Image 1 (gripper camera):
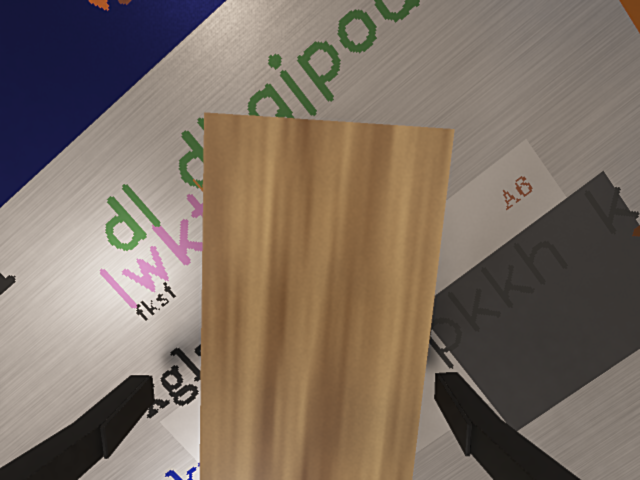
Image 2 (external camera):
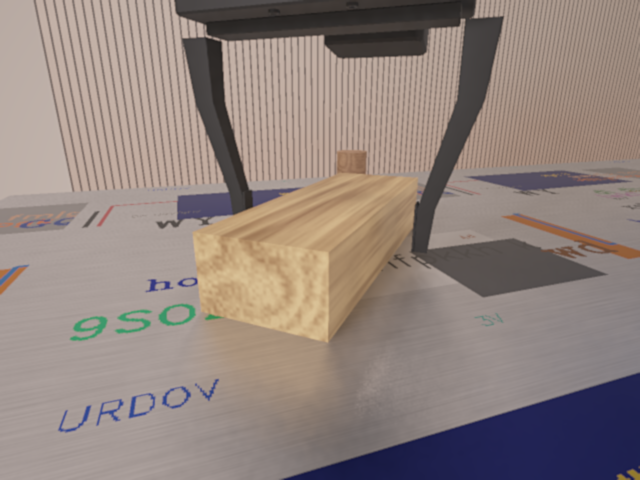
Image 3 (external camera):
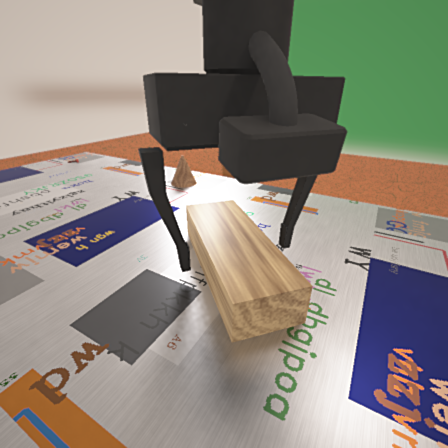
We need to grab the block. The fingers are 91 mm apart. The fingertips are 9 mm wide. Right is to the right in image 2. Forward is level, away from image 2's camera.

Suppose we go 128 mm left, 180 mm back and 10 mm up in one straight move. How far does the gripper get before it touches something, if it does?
About 60 mm
